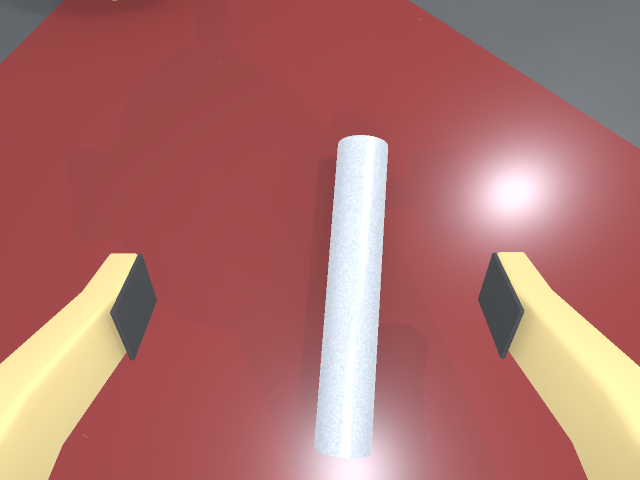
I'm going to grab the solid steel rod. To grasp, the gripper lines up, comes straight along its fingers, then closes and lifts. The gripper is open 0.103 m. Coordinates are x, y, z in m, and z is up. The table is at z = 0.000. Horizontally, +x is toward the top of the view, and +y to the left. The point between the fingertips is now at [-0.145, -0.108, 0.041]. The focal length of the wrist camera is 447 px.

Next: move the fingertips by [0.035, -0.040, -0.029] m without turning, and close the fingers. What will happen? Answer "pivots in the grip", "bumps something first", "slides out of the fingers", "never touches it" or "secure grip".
pivots in the grip

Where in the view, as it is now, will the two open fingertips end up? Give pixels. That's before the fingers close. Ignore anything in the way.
[287, 196] and [553, 195]
